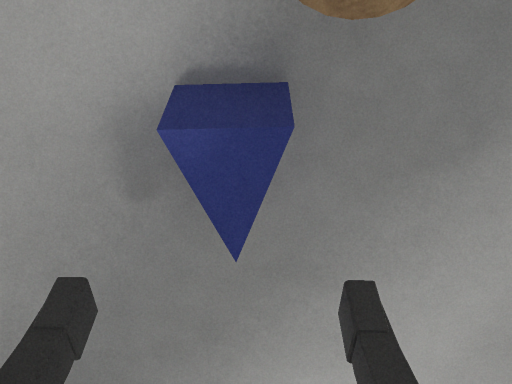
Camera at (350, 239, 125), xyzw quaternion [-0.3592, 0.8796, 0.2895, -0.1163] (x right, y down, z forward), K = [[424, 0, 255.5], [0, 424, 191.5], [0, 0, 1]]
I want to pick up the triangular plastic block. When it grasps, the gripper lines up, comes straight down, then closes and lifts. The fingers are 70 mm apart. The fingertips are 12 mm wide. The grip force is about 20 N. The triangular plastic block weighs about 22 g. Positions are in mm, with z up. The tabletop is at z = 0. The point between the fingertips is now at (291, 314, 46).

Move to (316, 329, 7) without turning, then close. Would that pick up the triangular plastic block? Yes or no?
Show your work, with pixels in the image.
Open fingertips: (45, 193) and (246, 195)
Their height above the table: 7 mm
Way in: a finger hits the triangular plastic block at (249, 221).
Answer: No
